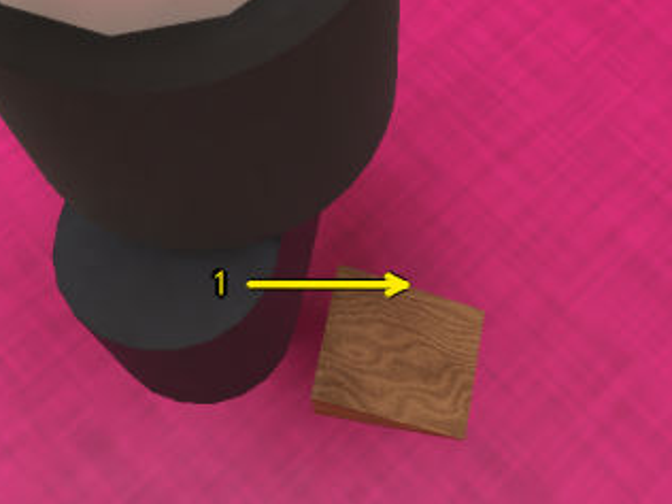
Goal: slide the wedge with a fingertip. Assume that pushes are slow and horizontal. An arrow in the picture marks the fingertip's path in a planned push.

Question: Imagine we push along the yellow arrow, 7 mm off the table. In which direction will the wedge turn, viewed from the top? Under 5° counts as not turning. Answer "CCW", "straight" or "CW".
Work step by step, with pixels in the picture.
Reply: The push goes from (249, 284) to (404, 284).
In the picture, it goes mostly right.
The center of mass is at (381, 352).
The push's line passes above the center of mass.
Pushing right, above the center of mass, turns it clockwise.
Answer: CW
